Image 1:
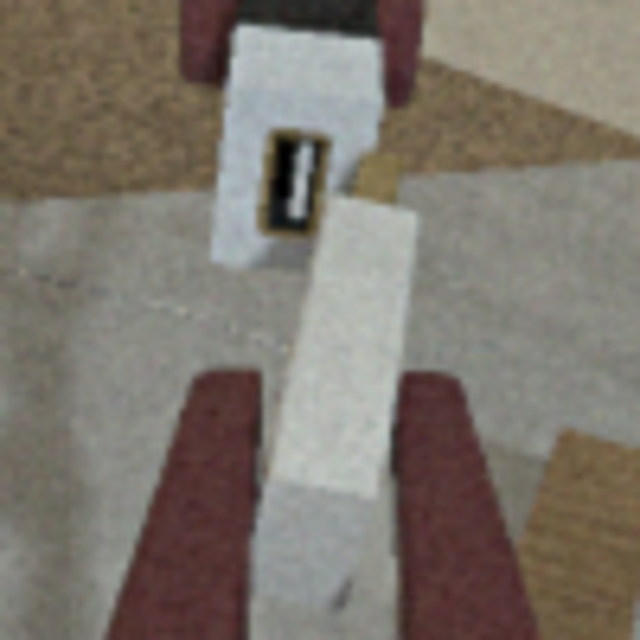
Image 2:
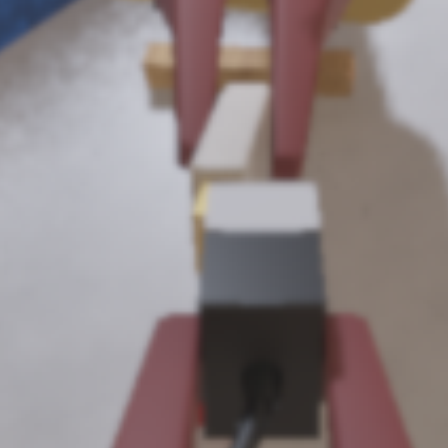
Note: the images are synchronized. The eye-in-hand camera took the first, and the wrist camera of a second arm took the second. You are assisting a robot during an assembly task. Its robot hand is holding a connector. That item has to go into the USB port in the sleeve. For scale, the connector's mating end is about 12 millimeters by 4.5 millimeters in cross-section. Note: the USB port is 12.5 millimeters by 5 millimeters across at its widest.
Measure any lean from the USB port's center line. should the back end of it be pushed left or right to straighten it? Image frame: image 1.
right
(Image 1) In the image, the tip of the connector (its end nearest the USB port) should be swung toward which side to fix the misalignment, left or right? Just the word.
left
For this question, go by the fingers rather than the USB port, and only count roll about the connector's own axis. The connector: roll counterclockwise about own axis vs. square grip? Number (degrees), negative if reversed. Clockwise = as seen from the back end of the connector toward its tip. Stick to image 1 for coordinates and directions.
-9.0
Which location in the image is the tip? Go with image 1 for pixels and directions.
(372, 196)
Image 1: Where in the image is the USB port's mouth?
(292, 185)
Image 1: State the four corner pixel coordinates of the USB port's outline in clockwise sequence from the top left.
(276, 134), (323, 140), (309, 233), (264, 228)
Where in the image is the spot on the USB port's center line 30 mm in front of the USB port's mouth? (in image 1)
(284, 370)
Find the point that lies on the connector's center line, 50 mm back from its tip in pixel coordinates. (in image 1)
(307, 542)
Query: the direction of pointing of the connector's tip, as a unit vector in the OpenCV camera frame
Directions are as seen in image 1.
[0.13, -0.49, 0.86]
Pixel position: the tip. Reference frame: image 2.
(207, 247)
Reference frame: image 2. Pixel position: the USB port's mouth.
(262, 249)
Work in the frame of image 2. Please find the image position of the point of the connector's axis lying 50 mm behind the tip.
(249, 120)
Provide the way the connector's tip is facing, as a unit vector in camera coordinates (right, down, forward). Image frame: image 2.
[-0.12, 0.37, -0.92]
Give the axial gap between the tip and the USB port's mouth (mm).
0.5 mm
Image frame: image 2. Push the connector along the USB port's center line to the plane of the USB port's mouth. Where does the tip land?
(206, 249)
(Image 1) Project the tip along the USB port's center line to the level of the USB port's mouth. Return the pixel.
(372, 193)
